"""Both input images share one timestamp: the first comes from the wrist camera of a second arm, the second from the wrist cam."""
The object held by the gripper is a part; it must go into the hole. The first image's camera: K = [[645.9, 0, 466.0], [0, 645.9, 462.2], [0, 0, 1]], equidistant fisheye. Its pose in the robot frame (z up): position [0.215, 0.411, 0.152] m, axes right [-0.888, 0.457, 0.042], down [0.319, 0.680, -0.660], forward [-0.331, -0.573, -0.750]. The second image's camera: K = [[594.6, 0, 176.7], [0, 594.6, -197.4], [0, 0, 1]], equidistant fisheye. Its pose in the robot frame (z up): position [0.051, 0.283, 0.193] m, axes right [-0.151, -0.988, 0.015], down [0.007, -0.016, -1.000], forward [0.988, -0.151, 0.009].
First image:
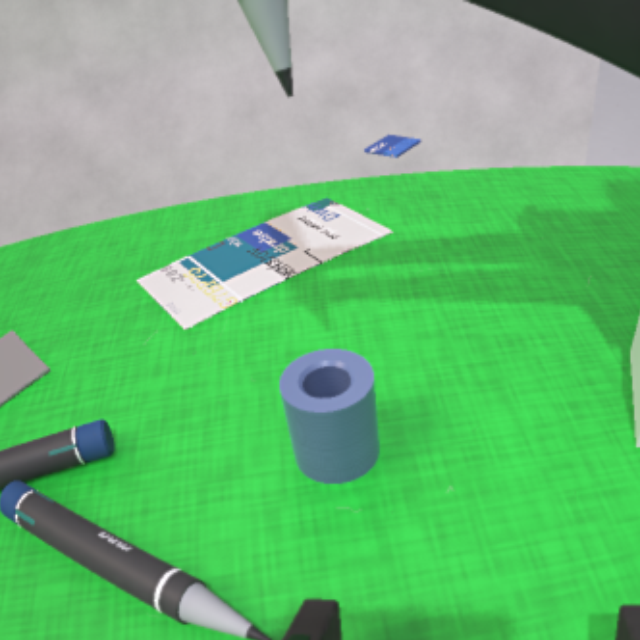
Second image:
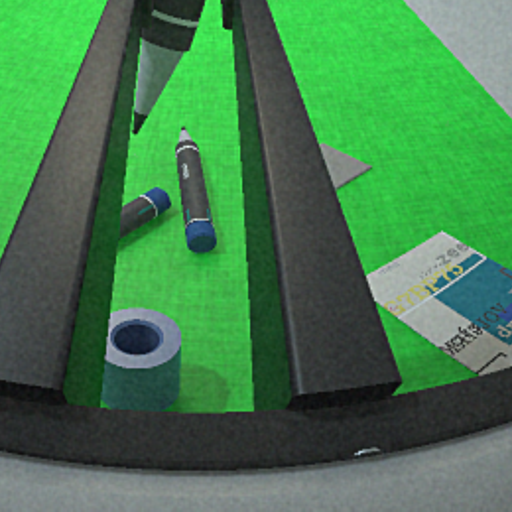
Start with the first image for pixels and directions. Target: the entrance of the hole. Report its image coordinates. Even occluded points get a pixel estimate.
(326, 378)
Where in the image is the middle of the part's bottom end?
(290, 96)
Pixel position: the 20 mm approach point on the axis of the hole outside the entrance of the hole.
(318, 322)
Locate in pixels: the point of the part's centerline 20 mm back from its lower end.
(267, 12)
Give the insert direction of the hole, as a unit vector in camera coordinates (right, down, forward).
[-0.04, 0.66, 0.75]
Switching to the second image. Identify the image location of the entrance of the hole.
(136, 337)
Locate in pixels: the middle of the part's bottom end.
(134, 133)
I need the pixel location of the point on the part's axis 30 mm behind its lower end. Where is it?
(169, 25)
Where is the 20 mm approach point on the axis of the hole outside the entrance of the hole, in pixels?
(135, 298)
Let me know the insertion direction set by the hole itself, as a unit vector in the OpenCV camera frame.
[-0.01, 1.00, -0.01]
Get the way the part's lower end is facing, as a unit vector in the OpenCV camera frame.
[-0.29, 0.94, -0.17]
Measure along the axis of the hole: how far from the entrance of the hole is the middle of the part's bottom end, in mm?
81.8 mm
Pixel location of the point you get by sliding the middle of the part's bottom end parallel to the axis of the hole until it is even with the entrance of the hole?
(138, 335)
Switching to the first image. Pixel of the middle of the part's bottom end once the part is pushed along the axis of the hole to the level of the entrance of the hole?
(323, 378)
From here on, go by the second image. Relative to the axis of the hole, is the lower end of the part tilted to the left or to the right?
Left
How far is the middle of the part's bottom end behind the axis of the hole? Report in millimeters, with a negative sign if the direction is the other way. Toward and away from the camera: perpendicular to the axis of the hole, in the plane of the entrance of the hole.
+0.8
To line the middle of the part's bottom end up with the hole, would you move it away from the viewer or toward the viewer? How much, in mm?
Toward, 0.8 mm
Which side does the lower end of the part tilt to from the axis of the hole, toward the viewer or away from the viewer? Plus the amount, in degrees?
Toward, 9 degrees
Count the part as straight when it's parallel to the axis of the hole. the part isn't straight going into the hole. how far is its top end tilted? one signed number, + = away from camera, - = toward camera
+9°
